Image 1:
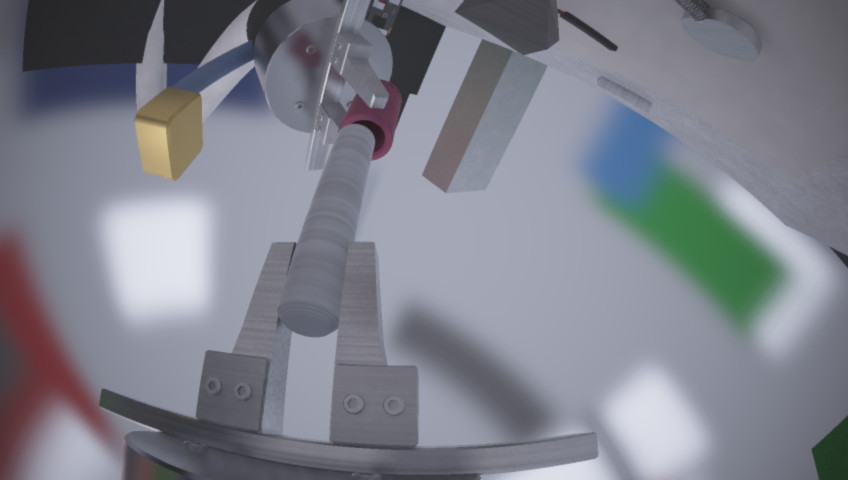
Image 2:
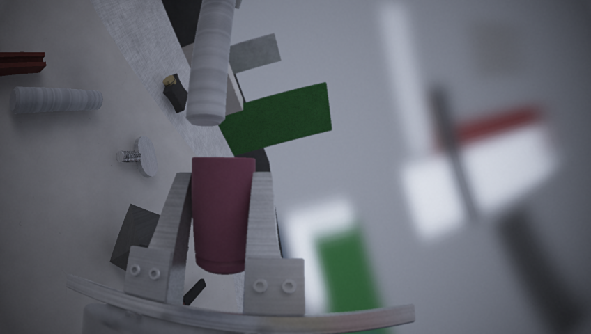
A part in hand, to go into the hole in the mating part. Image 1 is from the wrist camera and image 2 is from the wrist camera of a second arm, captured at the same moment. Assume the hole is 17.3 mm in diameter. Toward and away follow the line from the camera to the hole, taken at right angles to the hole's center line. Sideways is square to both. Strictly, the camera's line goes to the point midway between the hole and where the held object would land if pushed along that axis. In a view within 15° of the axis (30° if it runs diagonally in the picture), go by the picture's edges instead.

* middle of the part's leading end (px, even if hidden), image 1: (356, 138)
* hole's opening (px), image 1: (364, 138)
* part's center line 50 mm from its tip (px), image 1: (329, 229)
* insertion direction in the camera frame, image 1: [0.04, -0.74, 0.68]
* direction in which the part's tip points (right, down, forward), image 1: [0.00, -0.73, 0.69]
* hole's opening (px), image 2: (223, 157)
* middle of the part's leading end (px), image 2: (205, 123)
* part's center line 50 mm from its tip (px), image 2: (216, 14)
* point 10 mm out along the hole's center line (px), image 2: (224, 131)
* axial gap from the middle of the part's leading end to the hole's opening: 12.7 mm
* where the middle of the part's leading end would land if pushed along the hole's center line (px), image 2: (203, 157)
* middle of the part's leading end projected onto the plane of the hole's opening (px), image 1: (362, 123)

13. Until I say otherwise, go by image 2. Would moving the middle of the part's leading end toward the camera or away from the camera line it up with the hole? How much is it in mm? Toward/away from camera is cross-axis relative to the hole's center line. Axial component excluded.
away, 0.5 mm

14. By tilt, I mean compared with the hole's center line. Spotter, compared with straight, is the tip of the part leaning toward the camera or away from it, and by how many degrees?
Toward the camera, 2.0°

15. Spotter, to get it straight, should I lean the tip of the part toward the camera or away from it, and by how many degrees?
Away from the camera, 2.0°
